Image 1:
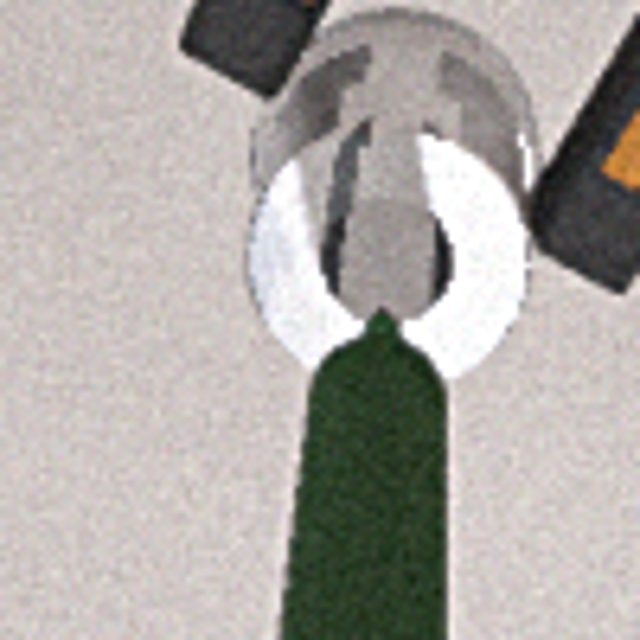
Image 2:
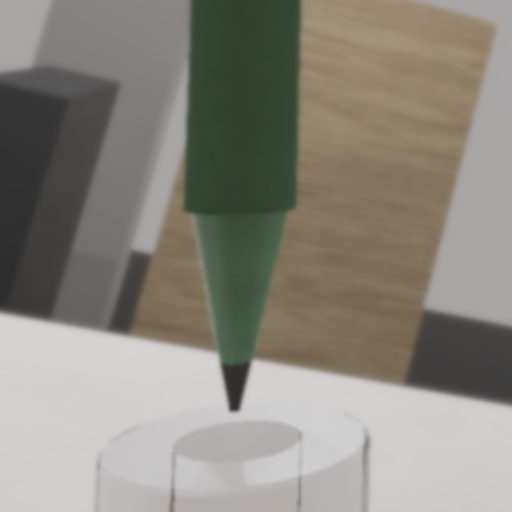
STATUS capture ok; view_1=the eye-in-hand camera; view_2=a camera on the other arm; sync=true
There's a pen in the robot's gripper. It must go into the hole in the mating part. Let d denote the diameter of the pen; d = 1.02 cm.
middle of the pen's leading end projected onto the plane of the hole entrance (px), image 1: [383, 306]
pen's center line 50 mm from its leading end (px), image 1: [366, 593]

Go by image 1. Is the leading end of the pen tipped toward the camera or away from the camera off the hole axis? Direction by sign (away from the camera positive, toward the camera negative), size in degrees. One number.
1
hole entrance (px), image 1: [387, 262]
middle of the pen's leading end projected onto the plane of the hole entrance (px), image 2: [234, 427]

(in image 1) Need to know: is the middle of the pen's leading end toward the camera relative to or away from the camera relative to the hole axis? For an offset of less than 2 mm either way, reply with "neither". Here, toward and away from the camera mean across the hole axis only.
away

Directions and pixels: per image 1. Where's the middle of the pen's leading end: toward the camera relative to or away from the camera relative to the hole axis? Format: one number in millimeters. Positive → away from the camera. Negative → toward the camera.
3.7
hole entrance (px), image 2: [238, 440]
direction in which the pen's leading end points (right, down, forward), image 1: [0.00, -0.40, 0.92]
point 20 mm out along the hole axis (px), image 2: [246, 206]
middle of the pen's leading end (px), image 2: [234, 411]
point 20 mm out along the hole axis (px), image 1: [380, 355]
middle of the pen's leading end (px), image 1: [382, 312]
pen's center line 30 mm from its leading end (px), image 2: [244, 80]
